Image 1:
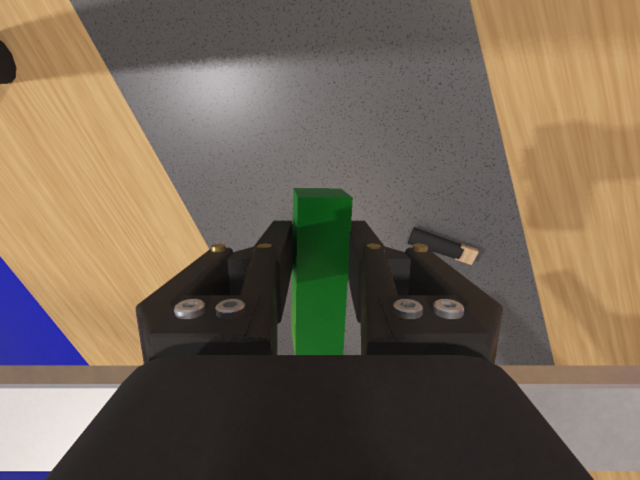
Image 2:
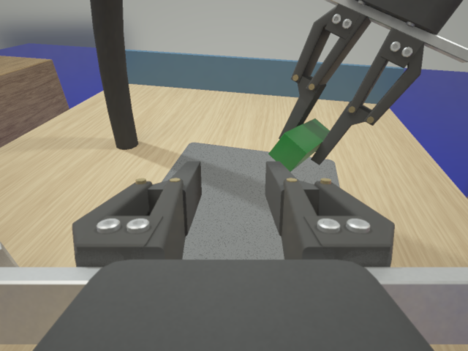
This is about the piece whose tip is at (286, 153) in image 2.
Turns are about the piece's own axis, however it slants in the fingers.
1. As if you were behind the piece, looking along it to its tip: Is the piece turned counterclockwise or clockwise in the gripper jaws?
Counterclockwise

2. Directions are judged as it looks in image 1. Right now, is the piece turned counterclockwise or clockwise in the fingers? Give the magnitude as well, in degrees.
Counterclockwise, 9°
